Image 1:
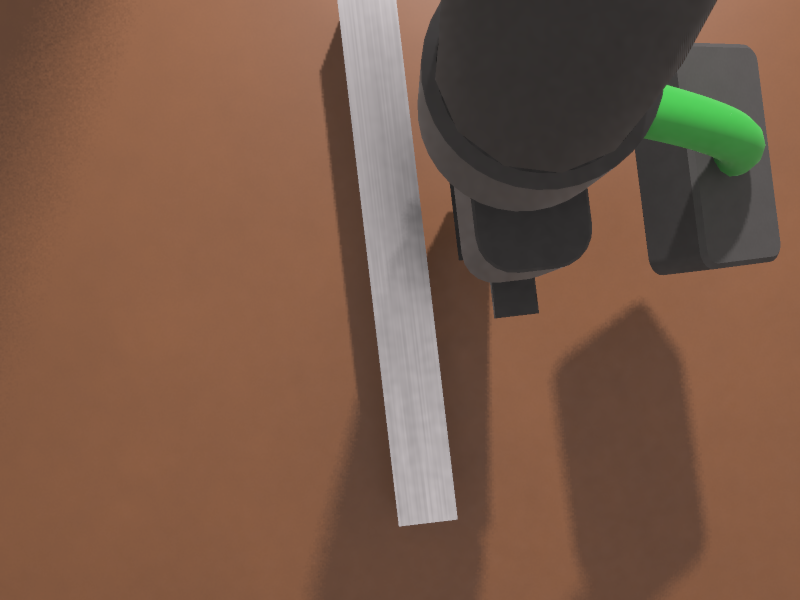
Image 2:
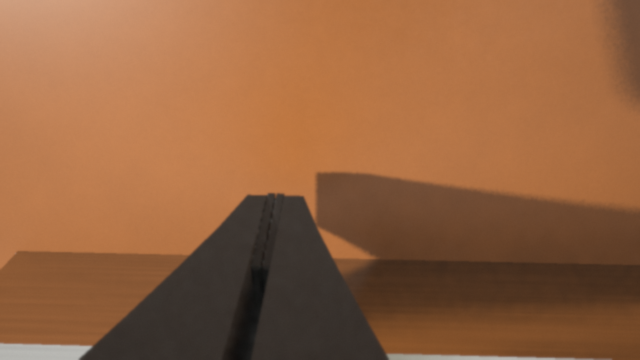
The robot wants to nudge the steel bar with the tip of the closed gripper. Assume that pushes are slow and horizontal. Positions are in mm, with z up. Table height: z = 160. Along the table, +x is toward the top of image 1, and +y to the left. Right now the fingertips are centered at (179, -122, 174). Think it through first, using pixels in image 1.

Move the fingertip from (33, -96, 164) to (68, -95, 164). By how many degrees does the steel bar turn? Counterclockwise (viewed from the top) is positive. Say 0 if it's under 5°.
Center of mass: (396, 258)
Path: (406, 573) to (404, 481)
Looking along the push, its line passes 1 mm right of the center of mass.
That leaves almost no lever to turn it.
Answer: 0
